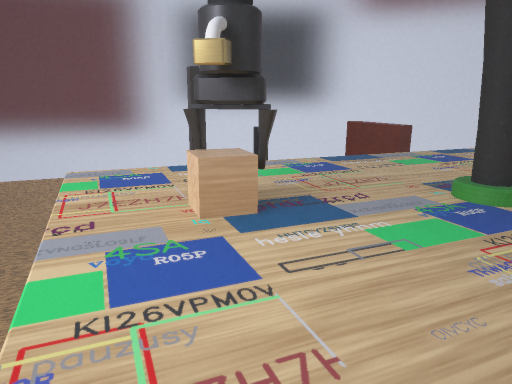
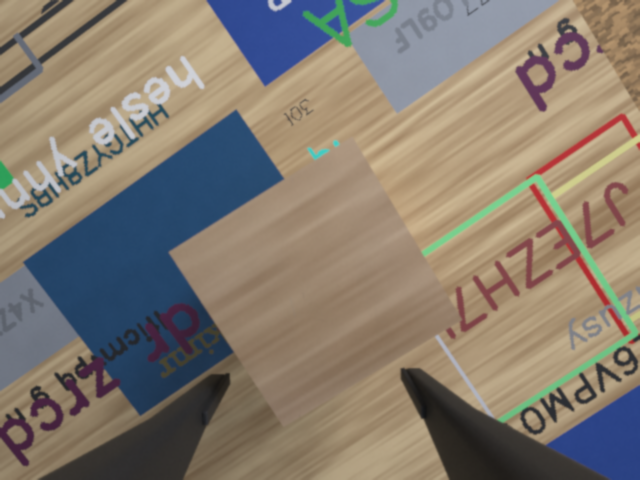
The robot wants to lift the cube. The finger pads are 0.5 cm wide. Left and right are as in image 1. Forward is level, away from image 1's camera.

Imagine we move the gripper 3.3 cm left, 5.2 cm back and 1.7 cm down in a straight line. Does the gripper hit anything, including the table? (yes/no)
yes
